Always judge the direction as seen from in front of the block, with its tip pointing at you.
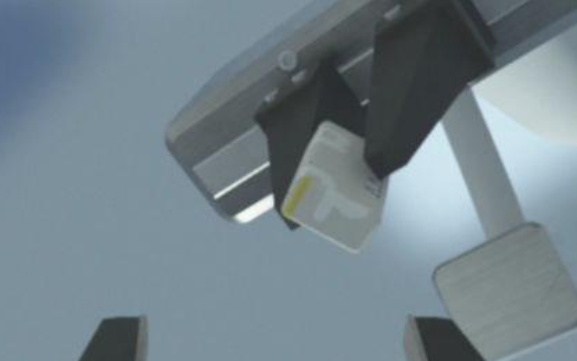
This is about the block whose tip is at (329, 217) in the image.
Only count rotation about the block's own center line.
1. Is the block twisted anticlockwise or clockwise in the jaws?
Anticlockwise
